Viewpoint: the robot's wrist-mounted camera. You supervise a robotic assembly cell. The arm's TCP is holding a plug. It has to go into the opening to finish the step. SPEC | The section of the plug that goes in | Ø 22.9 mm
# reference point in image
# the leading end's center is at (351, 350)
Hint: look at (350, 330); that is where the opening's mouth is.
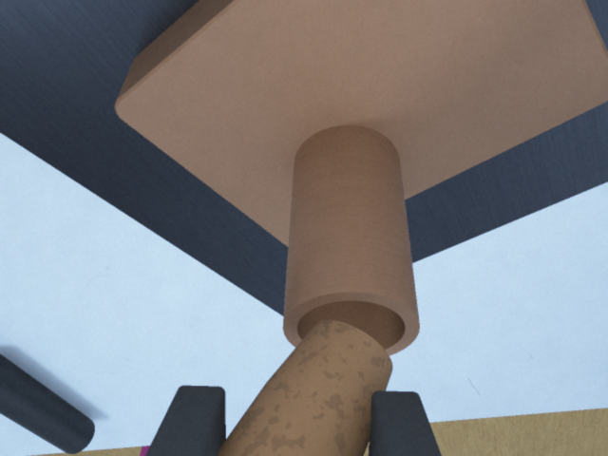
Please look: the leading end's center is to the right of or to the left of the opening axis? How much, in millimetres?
Right, 0.1 mm

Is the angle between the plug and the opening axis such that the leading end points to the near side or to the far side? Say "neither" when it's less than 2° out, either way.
Far side

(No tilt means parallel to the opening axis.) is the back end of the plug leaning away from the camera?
no

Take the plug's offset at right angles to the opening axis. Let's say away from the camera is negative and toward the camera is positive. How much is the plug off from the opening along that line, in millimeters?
+1.2 mm

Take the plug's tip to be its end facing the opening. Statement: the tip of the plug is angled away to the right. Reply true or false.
true

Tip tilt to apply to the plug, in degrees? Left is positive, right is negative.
+27°

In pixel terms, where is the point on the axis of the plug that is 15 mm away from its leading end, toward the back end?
(318, 409)

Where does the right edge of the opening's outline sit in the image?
(405, 329)

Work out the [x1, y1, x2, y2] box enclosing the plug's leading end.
[312, 320, 392, 378]

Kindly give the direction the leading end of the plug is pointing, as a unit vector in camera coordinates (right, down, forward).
[0.49, -0.65, 0.58]

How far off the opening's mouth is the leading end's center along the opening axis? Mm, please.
5.4 mm

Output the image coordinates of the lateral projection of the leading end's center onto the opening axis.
(351, 352)

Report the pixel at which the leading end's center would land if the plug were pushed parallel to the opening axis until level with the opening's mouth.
(351, 327)
